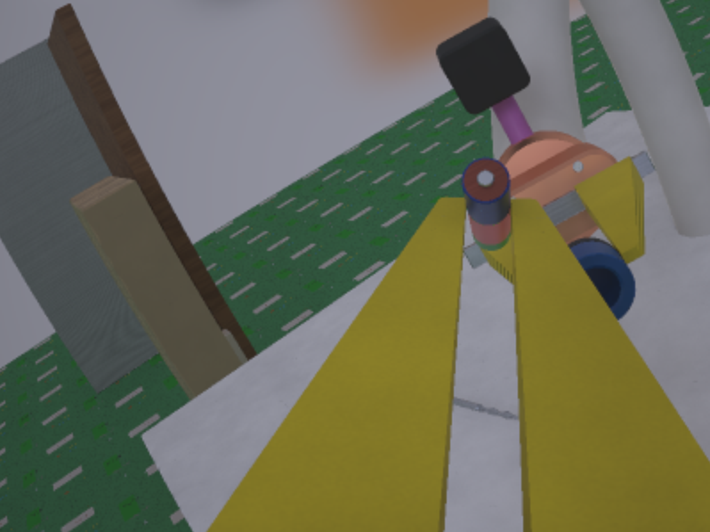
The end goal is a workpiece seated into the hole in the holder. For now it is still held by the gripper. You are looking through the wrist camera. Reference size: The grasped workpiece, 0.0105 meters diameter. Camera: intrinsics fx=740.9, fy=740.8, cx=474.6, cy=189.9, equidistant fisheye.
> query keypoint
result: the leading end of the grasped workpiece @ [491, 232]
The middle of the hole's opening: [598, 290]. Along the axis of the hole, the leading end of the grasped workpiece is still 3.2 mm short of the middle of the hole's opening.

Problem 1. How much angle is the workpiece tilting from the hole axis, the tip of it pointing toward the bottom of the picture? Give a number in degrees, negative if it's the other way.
25

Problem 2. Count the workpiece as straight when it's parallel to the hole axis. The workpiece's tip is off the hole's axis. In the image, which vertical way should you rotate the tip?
Up

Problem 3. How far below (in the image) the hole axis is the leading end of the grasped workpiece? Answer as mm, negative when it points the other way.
-17.3

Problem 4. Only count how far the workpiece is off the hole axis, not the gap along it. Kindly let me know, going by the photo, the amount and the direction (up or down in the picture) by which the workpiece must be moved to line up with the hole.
Down, 17.3 mm

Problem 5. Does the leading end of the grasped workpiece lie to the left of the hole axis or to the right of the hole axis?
left

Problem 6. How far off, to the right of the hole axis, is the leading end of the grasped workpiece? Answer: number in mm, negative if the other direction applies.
-29.9

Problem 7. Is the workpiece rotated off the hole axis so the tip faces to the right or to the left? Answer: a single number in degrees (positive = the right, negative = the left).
1

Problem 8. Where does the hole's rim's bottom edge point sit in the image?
[597, 313]

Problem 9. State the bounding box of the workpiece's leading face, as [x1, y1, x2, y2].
[473, 214, 510, 250]

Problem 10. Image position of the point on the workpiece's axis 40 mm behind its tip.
[486, 185]

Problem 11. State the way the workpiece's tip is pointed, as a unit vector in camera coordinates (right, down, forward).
[0.05, 0.31, 0.95]

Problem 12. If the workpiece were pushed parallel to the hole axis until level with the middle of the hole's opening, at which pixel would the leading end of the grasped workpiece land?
[491, 230]
